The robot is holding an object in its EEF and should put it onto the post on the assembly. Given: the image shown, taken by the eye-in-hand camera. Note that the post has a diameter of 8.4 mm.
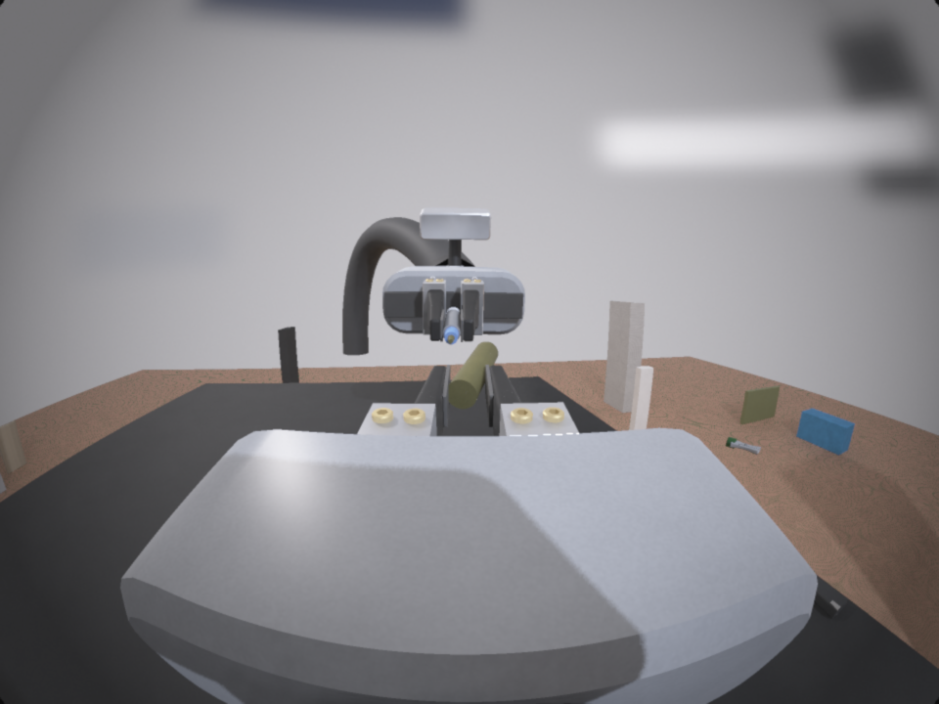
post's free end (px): (450, 341)
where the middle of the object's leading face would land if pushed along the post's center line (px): (486, 350)
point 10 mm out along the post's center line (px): (450, 346)
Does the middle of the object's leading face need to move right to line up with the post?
no
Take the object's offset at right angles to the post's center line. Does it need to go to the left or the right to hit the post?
left
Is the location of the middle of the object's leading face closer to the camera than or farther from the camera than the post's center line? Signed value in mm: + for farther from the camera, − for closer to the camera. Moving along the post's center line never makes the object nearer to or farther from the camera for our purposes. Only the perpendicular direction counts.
6
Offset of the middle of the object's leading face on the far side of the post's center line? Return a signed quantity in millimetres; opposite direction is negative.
6
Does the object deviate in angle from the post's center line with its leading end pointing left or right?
right
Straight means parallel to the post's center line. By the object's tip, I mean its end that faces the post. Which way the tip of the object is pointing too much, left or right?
It points too much to the right.
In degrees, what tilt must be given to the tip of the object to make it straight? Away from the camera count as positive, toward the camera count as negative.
-2°
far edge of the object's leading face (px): (487, 363)
